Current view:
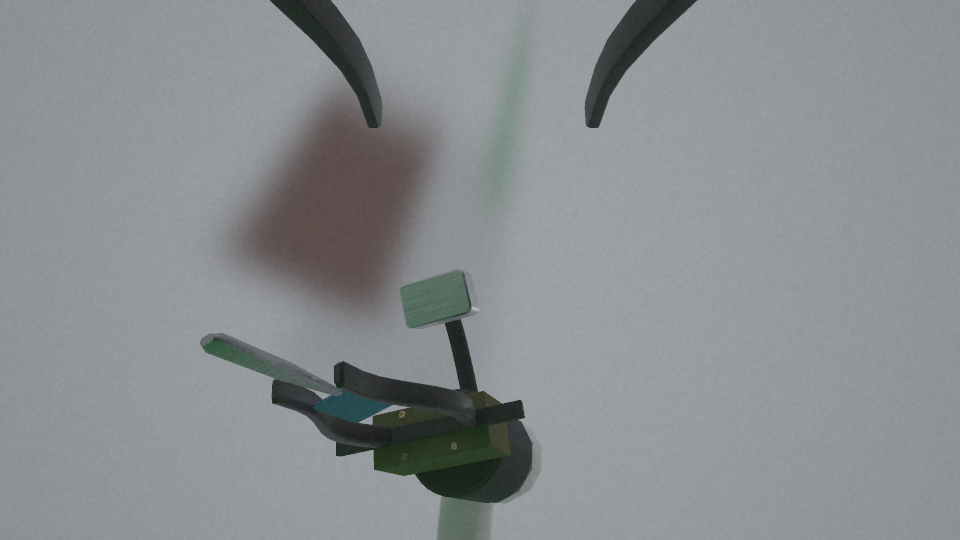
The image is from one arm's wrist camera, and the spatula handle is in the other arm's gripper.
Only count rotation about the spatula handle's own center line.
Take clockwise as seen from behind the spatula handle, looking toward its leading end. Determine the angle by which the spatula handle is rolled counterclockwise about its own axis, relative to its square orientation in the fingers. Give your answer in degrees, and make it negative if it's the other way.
-13.7
